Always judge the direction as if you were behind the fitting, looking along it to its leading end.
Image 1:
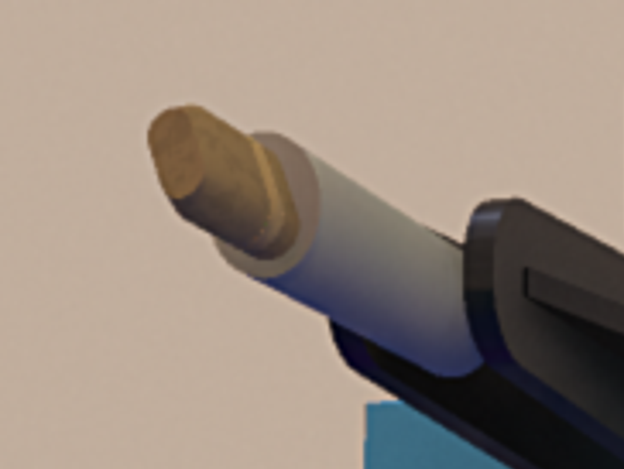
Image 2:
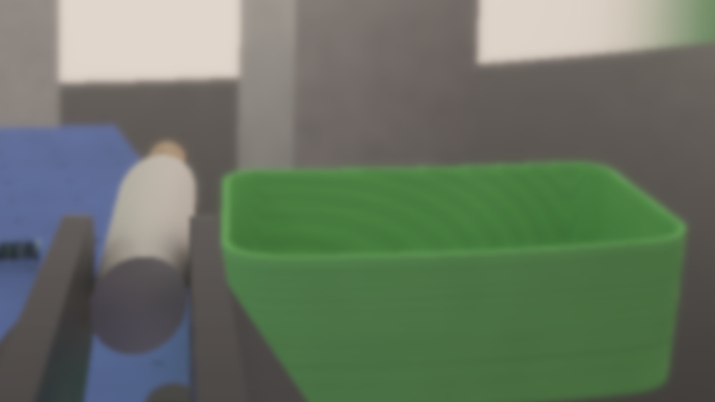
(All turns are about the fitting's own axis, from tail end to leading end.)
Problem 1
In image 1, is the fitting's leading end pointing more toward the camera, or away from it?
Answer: Toward

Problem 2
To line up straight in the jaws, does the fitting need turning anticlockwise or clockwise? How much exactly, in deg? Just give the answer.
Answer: 24° anticlockwise
